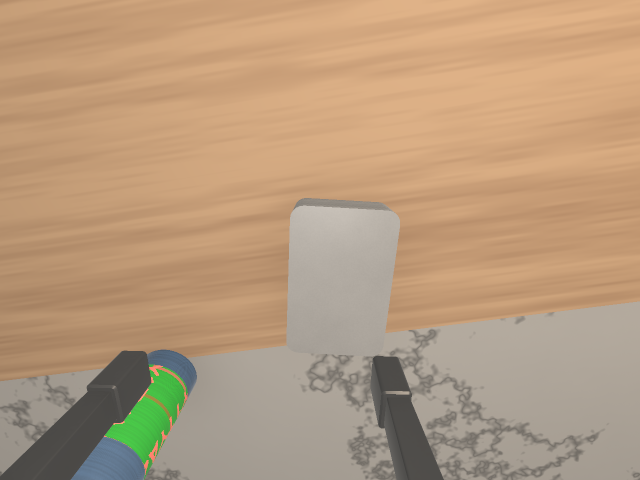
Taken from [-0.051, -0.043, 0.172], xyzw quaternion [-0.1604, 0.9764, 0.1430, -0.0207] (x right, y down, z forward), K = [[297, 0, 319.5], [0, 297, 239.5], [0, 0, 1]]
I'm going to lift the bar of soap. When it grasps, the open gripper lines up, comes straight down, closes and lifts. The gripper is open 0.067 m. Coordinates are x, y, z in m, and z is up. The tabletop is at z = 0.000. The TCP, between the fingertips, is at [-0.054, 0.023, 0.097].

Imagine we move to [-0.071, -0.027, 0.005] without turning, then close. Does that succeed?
No
